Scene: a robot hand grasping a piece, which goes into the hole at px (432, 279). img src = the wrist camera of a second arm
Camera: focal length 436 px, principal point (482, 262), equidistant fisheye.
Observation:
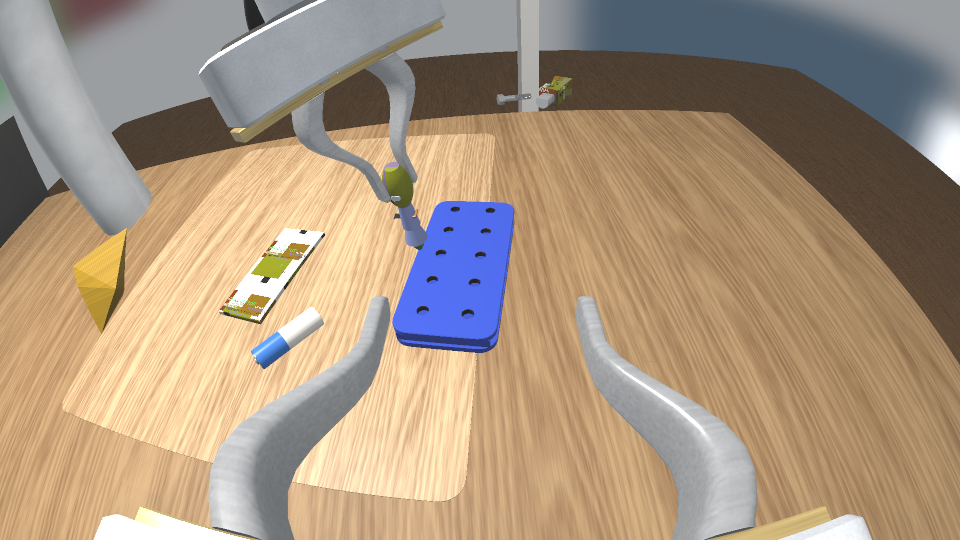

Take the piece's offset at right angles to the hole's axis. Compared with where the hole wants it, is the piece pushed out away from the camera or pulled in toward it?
Pushed out
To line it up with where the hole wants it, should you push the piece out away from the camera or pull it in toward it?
Pull in
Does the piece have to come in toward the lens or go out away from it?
in
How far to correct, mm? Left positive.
-4.2 mm
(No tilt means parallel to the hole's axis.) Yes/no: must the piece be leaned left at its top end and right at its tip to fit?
no
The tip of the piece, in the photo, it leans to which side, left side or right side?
right
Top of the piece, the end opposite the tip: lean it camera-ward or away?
Away
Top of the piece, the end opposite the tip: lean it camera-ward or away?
Away
